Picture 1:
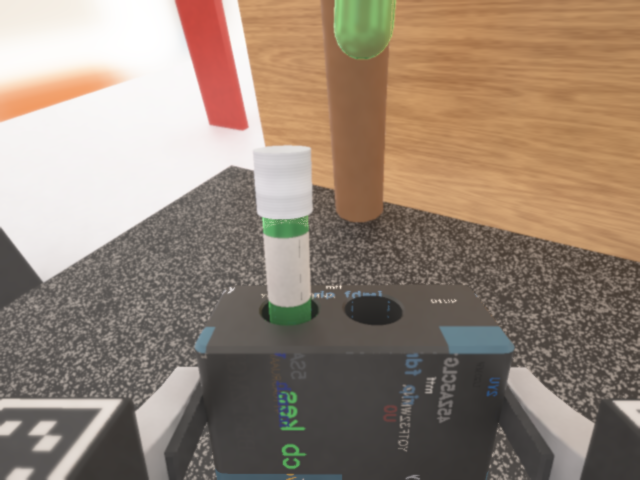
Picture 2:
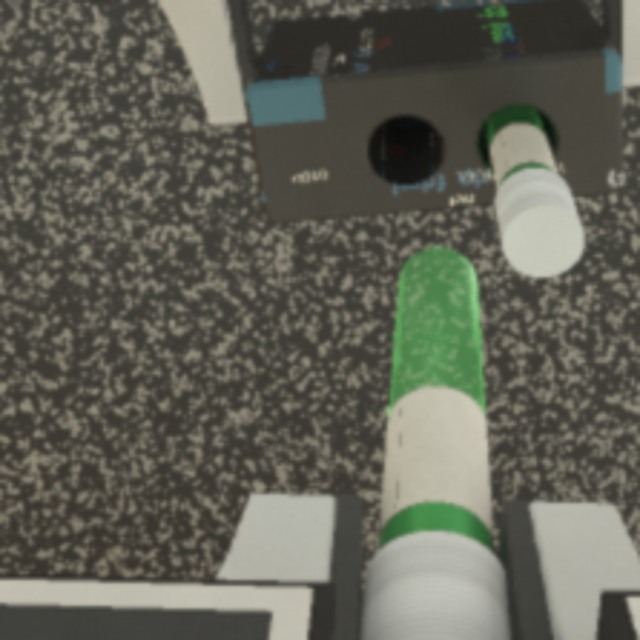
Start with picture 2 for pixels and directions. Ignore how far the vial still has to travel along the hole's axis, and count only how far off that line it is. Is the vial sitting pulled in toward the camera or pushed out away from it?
Pulled in toward the camera, 5.4 mm.
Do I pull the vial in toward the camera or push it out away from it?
Push it out away from the camera, 5.4 mm.
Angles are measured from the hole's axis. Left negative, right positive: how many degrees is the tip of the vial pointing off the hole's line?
2°
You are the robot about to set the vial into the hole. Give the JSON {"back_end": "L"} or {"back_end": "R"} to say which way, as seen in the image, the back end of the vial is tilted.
{"back_end": "L"}
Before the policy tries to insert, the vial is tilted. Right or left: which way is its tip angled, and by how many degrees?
Right, 2 degrees
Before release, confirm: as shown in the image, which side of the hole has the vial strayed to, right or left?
Right
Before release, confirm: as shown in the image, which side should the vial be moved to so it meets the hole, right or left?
Left
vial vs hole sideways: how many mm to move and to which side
3.6 mm, left
